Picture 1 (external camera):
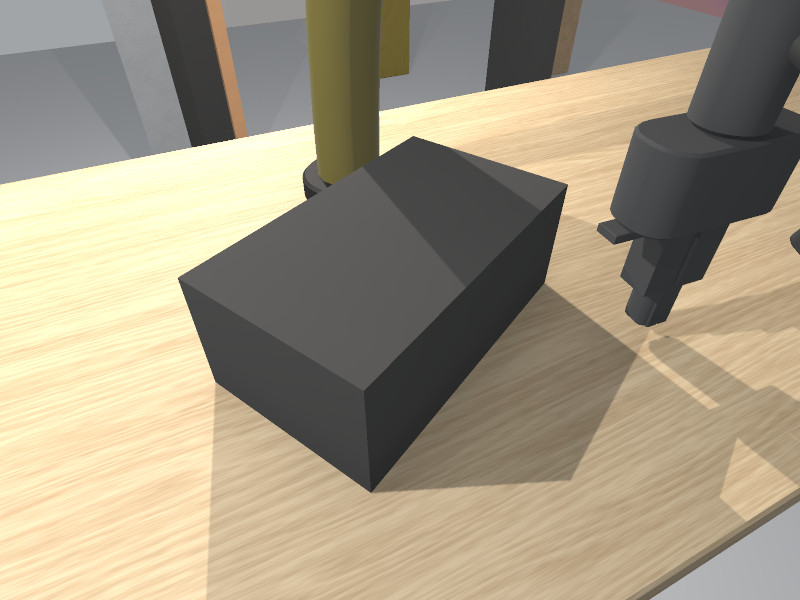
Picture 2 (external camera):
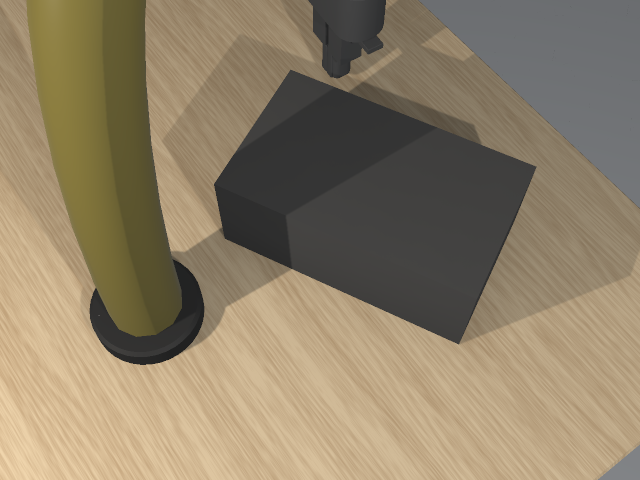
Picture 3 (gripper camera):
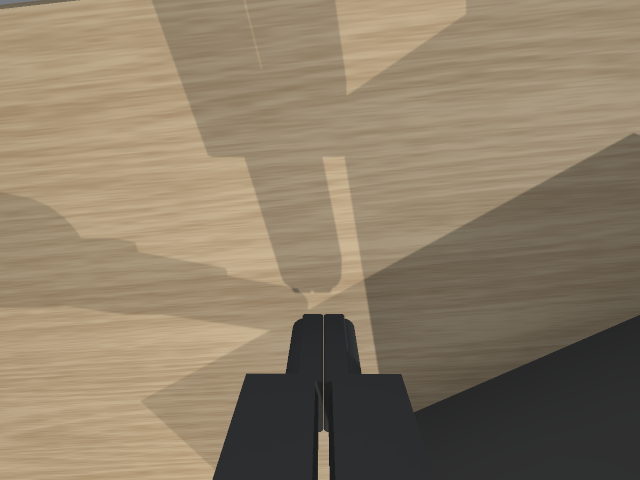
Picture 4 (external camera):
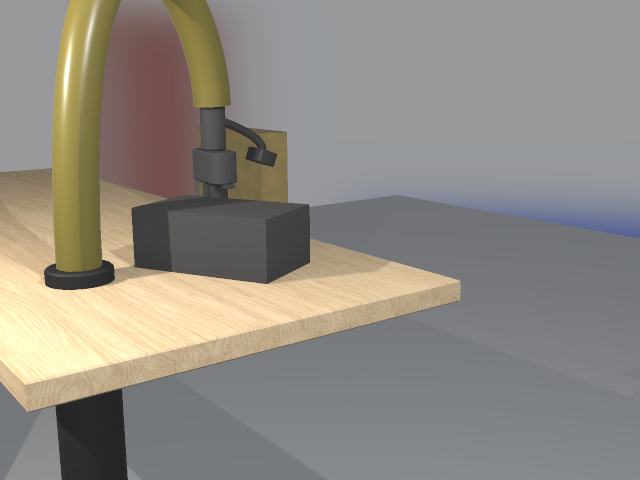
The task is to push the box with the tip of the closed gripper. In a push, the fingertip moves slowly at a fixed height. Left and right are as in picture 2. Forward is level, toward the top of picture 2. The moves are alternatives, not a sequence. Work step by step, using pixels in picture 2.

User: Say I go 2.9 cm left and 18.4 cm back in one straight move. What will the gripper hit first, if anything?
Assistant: Path of the gripper's tip: [336, 67] to [303, 235]
Height above the table: 1.4 cm to 1.4 cm
After 5.7 cm, a finger hits the box at [331, 85].
Answer: The box

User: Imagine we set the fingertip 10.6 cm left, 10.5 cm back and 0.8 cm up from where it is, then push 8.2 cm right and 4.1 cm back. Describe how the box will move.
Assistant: Center of mass: [373, 204]
Path: [217, 152] to [309, 192]
Looking along the push, its line passes 0.1 cm right of the center of mass.
That leaves almost no lever to turn it.
Answer: It slides along with almost no turn.
